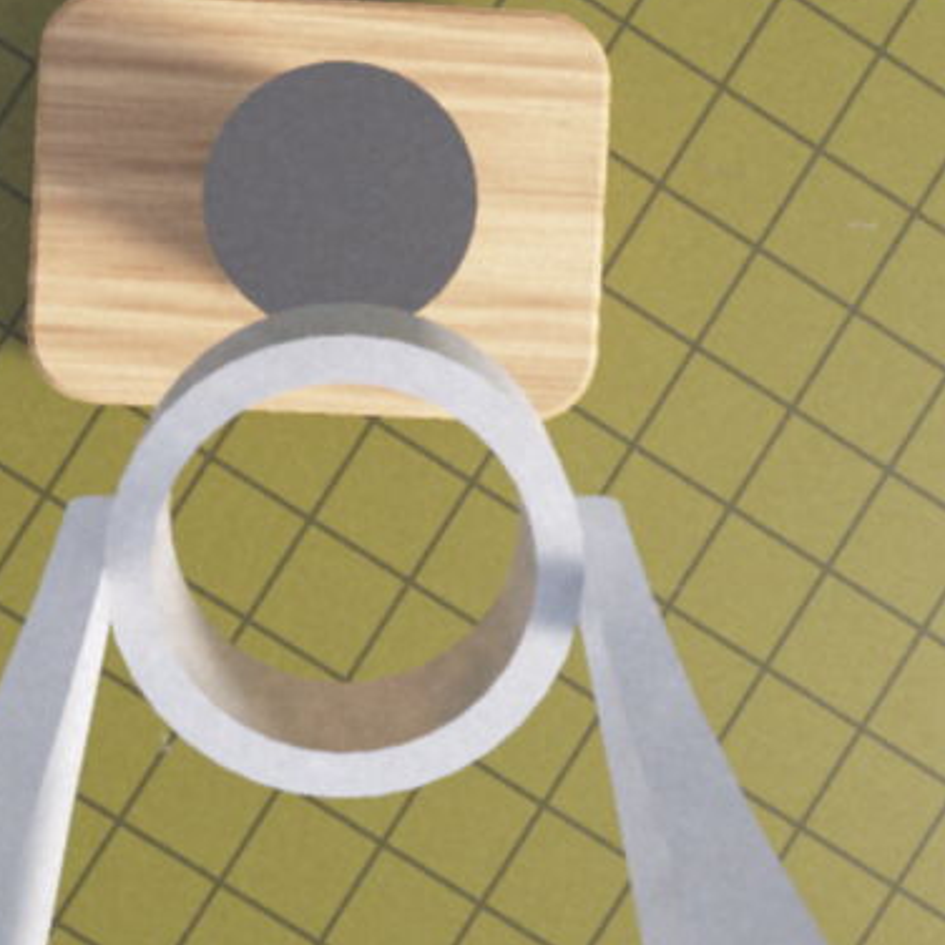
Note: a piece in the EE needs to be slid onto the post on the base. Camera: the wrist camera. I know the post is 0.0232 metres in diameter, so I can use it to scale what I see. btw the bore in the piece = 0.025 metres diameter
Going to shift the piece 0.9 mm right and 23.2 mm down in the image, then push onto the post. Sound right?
Not yet. That move goes the wrong way. Tilt the piece's back end 3 deg right and 9 deg up in the image, pivoting on its leading end. Move the piece 0.9 mm right and 23.2 mm up in the image. Then slide it straight on.

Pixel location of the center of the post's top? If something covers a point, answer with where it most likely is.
(340, 198)

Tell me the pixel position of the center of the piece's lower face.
(344, 515)

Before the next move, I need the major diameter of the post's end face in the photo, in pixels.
276

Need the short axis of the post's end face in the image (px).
274

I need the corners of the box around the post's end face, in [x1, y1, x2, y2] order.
[202, 60, 477, 336]

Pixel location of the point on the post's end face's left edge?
(202, 198)

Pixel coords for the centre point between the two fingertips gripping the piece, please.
(344, 517)

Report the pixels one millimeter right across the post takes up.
11.9

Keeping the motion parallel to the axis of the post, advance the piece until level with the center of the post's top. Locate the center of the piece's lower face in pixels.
(329, 475)

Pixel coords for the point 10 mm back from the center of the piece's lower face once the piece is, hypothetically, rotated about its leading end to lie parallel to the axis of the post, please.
(352, 538)
